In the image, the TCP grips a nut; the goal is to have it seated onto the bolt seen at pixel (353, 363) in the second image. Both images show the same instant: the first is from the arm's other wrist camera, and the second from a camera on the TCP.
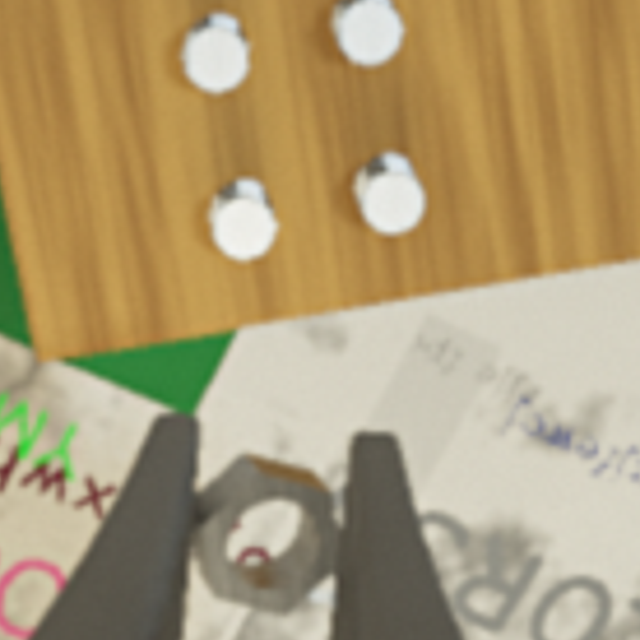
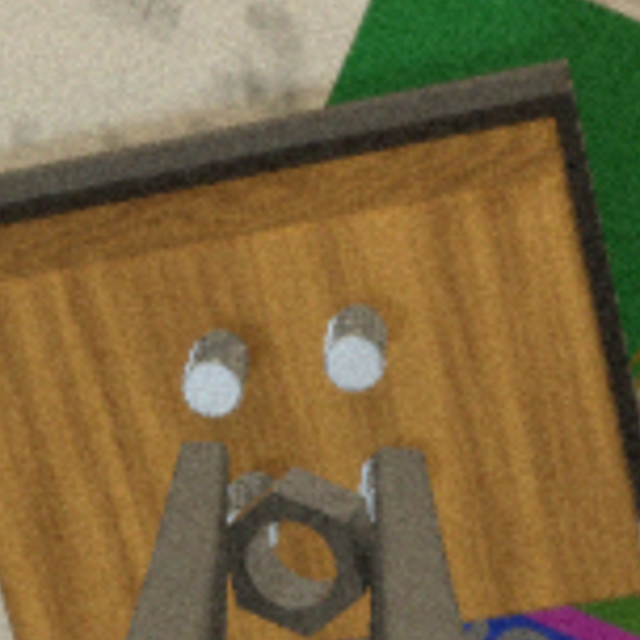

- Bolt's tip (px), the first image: (244, 228)
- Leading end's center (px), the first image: (254, 520)
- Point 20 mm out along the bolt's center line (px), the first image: (249, 276)
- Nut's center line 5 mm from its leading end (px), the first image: (273, 545)
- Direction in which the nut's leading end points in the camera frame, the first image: [-0.23, -0.42, 0.88]
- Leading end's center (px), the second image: (312, 537)
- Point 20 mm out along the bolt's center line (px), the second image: (342, 445)
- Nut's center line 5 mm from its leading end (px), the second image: (291, 564)
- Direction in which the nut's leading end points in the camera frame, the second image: [0.35, -0.22, 0.91]
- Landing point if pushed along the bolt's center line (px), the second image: (353, 275)
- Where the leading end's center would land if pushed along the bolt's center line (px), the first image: (238, 322)
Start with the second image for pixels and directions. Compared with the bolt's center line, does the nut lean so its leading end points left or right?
Right
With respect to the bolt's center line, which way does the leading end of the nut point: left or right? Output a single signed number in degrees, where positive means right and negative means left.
14
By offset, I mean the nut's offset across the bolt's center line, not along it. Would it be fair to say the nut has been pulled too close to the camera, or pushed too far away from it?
pulled
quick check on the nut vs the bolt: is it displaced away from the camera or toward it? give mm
toward the camera, 9 mm
